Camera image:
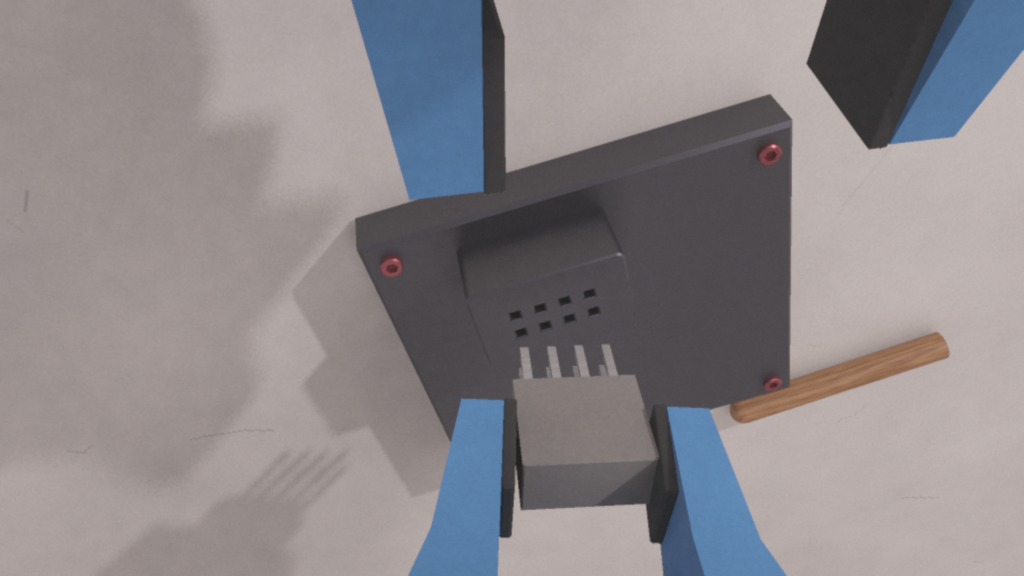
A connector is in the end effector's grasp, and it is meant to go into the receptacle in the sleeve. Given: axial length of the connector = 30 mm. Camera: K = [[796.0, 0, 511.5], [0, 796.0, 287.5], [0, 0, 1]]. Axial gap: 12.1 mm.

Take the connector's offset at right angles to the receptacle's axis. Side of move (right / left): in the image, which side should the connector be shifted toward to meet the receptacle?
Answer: Right
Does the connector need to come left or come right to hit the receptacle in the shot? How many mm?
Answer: Right, 1 mm
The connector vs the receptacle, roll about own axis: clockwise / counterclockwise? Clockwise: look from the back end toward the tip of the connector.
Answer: Clockwise
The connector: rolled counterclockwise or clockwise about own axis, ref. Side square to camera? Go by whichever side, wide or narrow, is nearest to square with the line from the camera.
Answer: Clockwise
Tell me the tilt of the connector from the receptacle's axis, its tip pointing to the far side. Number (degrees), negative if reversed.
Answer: 6
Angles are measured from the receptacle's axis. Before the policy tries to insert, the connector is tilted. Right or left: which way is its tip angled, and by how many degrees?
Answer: Right, 4 degrees
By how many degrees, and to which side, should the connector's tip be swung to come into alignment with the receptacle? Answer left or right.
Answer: 4 degrees, left
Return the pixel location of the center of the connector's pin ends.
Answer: (563, 359)
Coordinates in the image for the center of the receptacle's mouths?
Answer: (554, 314)
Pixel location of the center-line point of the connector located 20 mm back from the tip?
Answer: (579, 438)
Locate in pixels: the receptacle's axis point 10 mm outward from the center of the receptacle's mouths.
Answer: (565, 349)
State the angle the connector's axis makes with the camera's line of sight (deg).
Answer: 42
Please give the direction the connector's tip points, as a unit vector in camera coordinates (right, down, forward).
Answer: [-0.08, -0.59, 0.80]
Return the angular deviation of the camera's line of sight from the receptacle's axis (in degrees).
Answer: 45
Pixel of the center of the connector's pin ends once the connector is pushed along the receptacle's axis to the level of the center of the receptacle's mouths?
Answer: (550, 315)
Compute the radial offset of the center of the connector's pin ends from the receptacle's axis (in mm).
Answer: 1
